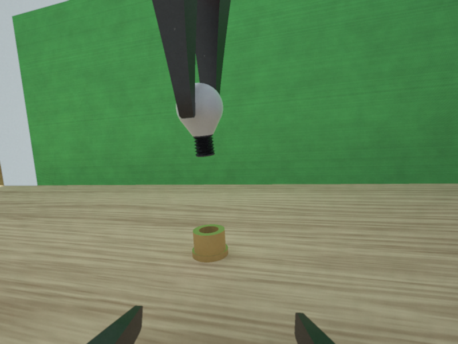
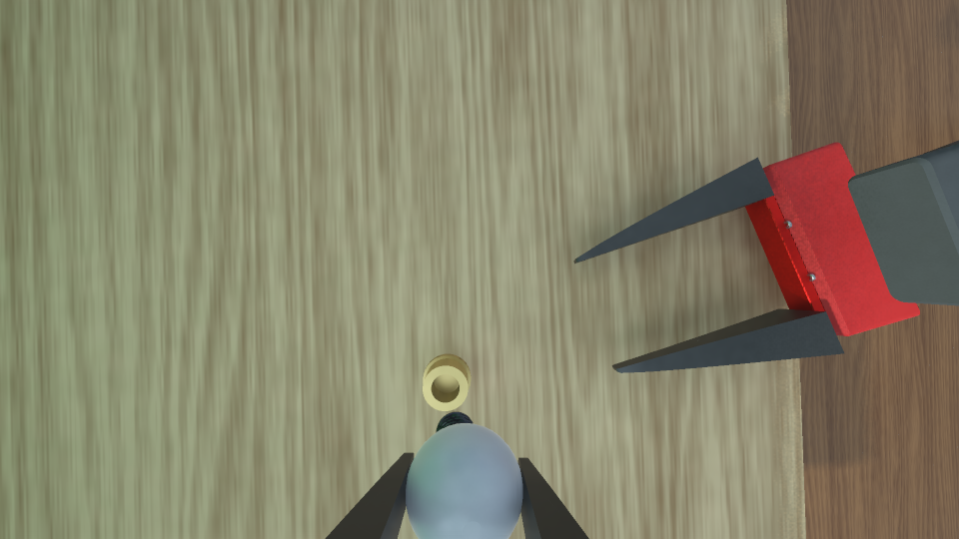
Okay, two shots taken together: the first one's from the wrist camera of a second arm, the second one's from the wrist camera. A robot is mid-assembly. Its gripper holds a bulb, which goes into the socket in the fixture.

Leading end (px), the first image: (205, 155)
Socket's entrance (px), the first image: (208, 229)
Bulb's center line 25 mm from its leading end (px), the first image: (201, 125)
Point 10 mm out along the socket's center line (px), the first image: (208, 218)
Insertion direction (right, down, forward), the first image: [0.06, 0.99, 0.12]
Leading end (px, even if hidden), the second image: (455, 429)
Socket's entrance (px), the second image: (445, 388)
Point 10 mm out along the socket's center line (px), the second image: (444, 394)
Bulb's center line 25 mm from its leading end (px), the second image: (460, 462)
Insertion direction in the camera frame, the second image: [-0.04, 0.01, 1.00]
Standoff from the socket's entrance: 67.9 mm
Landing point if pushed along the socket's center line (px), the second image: (458, 380)
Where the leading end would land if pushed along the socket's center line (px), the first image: (210, 233)
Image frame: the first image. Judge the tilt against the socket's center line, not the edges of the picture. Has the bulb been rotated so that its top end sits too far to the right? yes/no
no
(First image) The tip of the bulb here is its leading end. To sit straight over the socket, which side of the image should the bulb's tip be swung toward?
Left
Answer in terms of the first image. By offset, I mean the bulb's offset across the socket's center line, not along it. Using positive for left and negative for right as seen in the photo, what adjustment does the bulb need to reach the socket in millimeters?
+1.5 mm
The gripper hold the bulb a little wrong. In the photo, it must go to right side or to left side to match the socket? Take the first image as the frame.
Left side
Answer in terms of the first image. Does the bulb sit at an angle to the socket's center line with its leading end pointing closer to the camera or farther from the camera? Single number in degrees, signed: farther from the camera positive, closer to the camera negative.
+6
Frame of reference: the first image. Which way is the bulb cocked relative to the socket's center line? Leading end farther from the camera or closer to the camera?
Farther
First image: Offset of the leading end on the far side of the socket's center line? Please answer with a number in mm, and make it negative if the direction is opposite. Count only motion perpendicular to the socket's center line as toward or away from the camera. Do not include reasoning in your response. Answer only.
-9.7
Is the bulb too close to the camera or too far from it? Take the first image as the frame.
Too close
